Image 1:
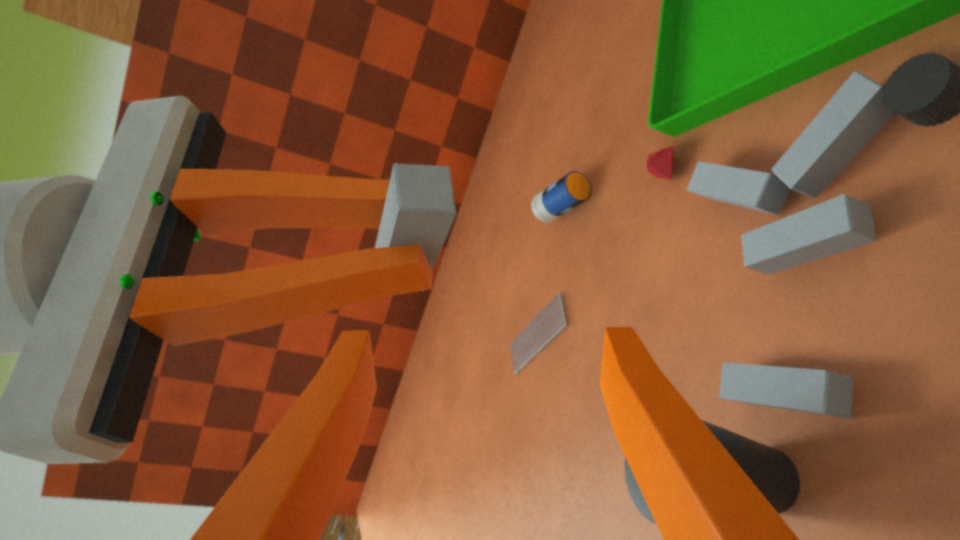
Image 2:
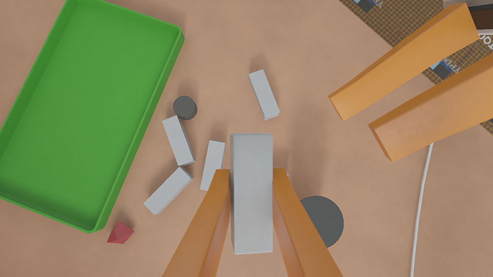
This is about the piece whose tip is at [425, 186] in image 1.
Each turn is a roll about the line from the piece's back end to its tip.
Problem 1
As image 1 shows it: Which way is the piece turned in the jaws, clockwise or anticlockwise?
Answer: anticlockwise
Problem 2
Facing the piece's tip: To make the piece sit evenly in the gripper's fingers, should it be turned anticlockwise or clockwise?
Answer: clockwise
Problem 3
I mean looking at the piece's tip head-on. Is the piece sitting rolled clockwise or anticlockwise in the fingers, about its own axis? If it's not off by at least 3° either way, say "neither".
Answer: anticlockwise
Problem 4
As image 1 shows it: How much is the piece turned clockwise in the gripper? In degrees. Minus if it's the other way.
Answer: -9
